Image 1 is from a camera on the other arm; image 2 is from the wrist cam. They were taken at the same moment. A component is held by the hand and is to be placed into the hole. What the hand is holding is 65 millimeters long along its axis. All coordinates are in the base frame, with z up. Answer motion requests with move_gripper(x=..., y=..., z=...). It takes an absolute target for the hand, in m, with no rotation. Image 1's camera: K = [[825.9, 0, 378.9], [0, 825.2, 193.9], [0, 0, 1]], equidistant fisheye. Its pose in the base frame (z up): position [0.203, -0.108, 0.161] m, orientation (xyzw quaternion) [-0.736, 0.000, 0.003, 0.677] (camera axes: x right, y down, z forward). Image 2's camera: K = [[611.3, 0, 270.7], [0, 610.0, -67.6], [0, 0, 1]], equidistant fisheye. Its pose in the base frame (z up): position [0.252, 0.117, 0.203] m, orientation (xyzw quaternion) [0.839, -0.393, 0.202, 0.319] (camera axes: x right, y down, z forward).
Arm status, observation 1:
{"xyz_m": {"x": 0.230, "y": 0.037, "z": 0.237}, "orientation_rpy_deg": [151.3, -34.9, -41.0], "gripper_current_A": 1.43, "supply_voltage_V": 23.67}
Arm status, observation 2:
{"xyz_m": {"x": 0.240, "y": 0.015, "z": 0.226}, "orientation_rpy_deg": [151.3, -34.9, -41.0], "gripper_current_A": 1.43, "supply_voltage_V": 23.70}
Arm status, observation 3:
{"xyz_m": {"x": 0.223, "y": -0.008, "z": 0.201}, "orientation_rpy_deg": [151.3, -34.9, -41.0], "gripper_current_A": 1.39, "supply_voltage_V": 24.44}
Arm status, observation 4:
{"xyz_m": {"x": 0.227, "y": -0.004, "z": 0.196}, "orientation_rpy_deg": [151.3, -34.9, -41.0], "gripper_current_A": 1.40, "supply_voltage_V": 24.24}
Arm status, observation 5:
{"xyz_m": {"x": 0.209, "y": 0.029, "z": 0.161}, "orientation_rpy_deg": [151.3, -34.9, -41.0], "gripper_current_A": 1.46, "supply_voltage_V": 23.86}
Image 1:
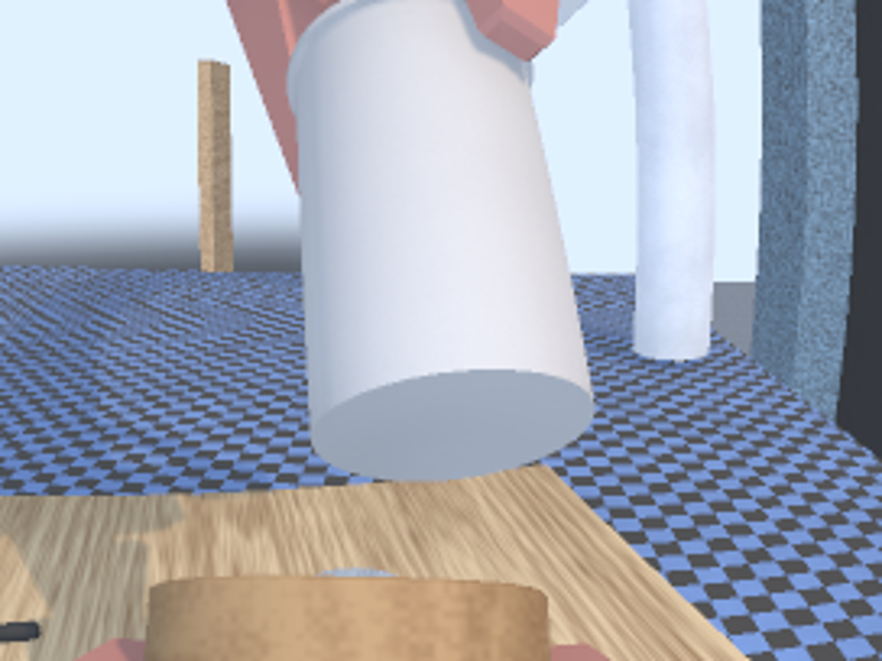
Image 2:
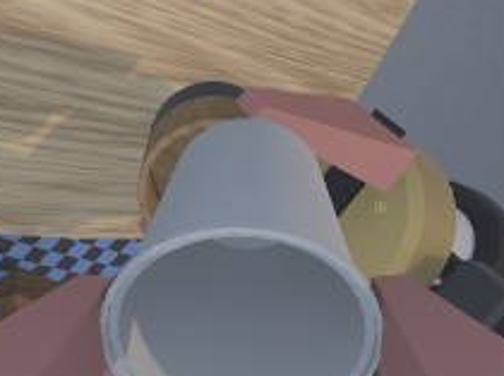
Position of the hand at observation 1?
{"x": 0.230, "y": 0.037, "z": 0.237}
